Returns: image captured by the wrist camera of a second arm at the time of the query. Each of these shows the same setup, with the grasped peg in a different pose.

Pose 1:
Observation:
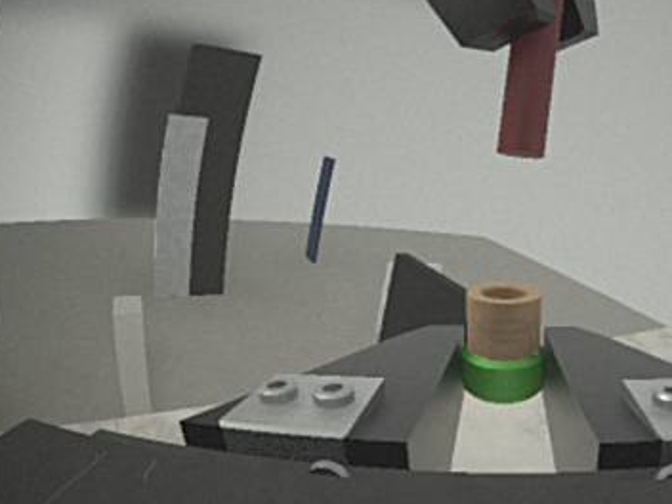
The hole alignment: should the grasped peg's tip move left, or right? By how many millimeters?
left, 3 mm

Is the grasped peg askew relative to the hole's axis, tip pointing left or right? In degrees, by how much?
left, 5 degrees

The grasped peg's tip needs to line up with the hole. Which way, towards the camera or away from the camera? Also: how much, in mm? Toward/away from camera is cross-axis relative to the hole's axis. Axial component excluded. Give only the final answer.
away, 4 mm

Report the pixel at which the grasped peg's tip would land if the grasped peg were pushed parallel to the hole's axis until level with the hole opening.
[516, 297]

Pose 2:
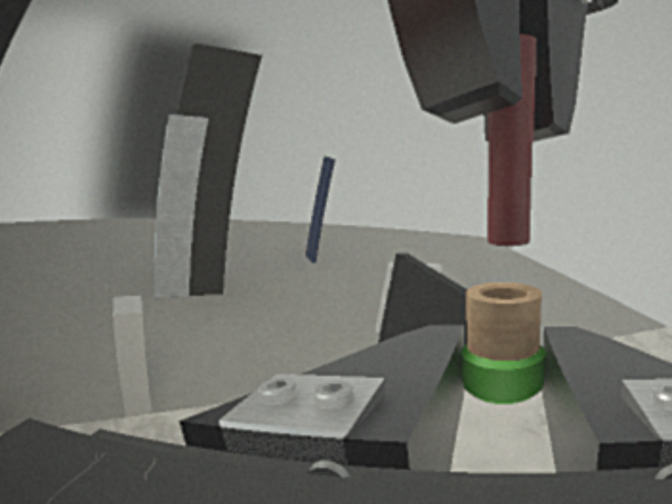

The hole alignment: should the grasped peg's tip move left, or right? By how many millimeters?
left, 1 mm

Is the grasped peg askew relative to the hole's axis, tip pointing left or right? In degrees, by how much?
0 degrees

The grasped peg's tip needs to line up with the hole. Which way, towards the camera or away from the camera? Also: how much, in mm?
towards, 4 mm

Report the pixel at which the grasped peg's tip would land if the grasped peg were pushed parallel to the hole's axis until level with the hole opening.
[507, 286]

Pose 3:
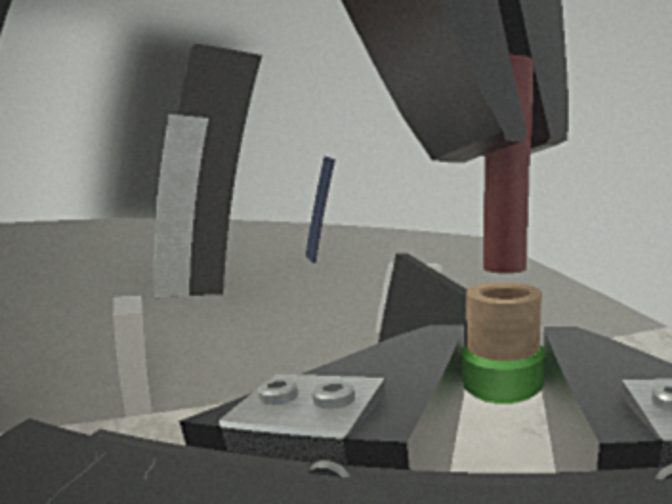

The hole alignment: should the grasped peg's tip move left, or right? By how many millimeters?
0 mm

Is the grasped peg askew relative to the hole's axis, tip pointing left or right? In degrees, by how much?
0 degrees

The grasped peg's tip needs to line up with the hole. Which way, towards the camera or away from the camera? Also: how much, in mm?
0 mm

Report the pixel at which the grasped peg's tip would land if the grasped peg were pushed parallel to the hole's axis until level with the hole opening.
[504, 291]

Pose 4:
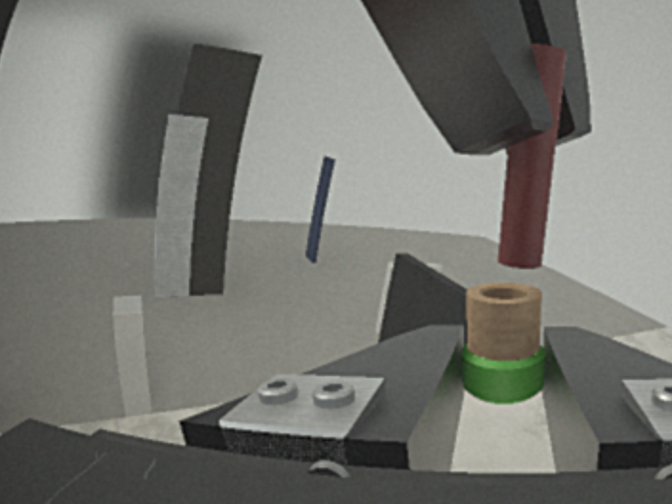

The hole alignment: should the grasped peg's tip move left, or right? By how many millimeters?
left, 3 mm

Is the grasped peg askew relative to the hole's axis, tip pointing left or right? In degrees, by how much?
left, 4 degrees

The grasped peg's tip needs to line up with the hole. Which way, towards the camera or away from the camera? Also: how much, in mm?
away, 2 mm

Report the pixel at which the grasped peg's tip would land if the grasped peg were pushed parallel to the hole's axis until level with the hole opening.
[518, 294]

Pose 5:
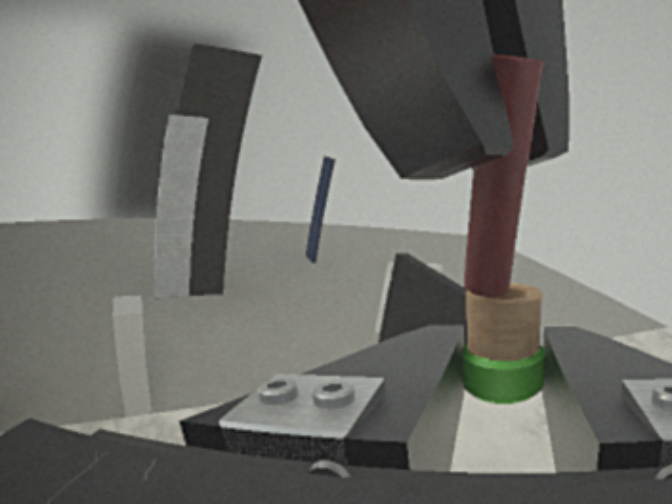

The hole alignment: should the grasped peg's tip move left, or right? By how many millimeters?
right, 4 mm

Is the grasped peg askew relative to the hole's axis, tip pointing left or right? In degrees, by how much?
left, 5 degrees

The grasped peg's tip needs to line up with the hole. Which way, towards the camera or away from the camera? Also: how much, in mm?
away, 6 mm

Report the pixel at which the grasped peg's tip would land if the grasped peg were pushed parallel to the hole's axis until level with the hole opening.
[486, 299]

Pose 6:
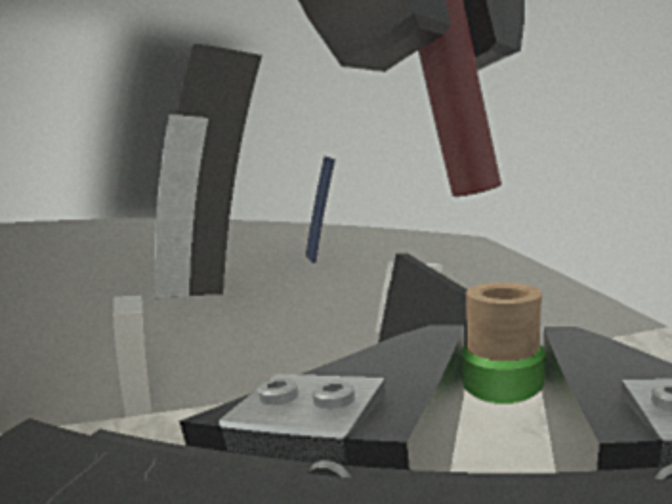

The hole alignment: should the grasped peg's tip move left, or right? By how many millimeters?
right, 6 mm

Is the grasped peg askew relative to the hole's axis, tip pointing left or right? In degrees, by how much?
right, 13 degrees

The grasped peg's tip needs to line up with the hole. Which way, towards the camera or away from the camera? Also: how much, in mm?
away, 10 mm

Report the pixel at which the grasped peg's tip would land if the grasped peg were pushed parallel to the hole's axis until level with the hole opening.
[476, 306]

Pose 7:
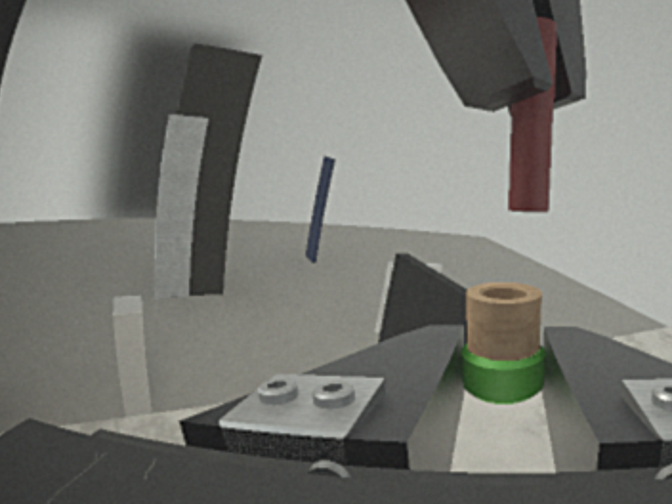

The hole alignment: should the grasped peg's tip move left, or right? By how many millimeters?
left, 5 mm

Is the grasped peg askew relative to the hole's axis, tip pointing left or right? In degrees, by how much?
0 degrees

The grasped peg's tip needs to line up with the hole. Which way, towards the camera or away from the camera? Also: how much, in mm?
towards, 9 mm

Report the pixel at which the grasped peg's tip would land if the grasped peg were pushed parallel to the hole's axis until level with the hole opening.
[526, 281]

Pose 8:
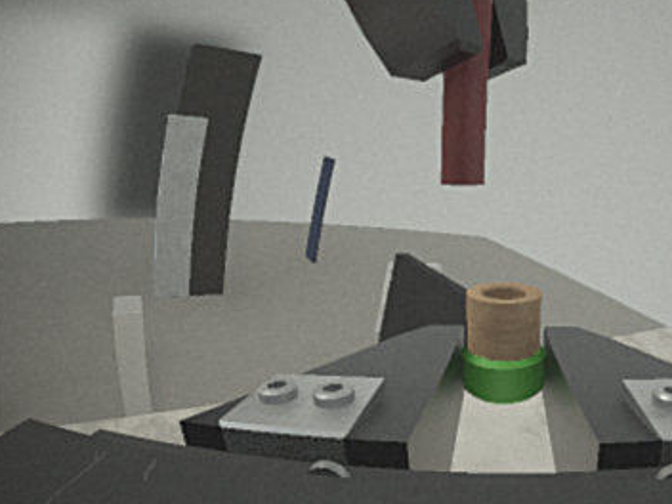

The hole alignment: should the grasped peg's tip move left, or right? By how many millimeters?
right, 10 mm

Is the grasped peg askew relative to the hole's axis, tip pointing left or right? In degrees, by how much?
left, 1 degree

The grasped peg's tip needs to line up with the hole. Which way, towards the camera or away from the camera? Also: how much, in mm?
towards, 4 mm

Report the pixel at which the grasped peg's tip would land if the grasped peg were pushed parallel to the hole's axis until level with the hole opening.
[462, 287]
